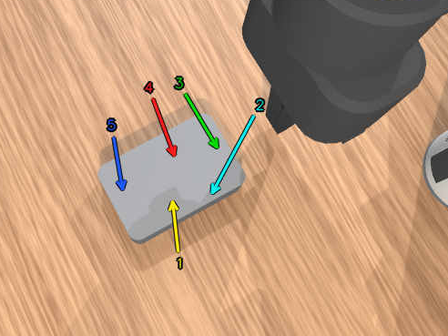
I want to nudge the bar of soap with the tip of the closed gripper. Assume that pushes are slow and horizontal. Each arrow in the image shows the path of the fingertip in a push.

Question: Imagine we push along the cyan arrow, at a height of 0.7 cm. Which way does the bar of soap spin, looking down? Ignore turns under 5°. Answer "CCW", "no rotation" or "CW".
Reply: CW
